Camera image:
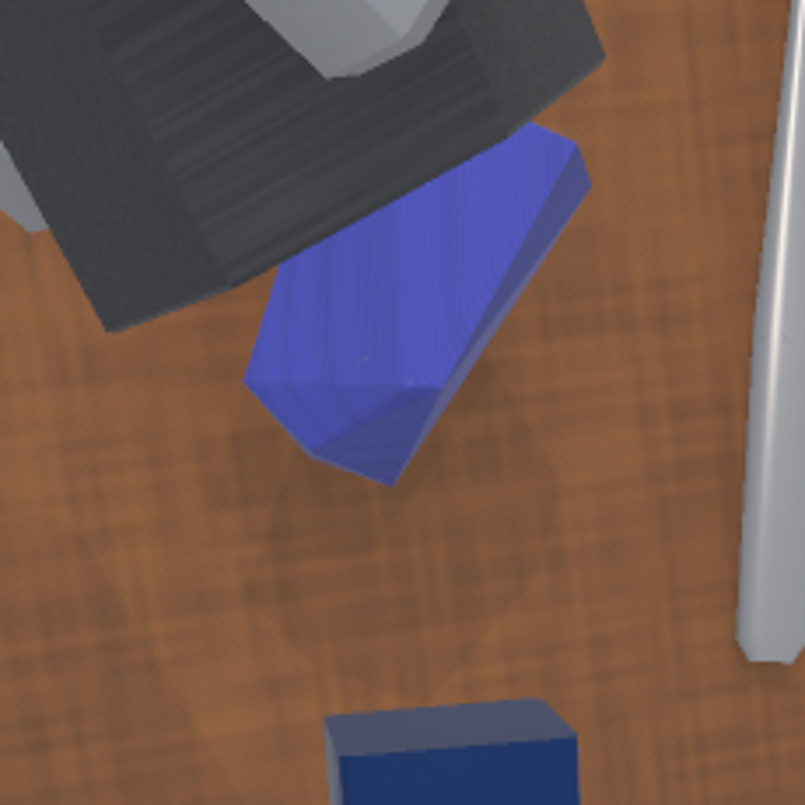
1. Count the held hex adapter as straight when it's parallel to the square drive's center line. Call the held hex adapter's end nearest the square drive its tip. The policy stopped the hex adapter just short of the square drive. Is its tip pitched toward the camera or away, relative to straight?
Its tip is pitched away from the camera.

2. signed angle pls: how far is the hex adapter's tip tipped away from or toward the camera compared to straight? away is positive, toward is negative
+7.5°

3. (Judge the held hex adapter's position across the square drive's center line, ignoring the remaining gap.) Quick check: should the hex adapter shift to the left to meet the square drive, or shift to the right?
It should shift to the right.

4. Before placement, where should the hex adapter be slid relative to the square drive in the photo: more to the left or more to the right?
It should be slid more to the right.

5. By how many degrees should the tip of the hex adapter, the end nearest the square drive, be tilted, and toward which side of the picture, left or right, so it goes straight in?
23.2° to the left

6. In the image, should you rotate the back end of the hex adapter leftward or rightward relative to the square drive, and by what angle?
Rightward, 23.2°

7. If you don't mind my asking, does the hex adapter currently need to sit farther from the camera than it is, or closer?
closer

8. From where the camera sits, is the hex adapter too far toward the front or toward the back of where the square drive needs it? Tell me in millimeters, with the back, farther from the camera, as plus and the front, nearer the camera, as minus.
+1.7 mm
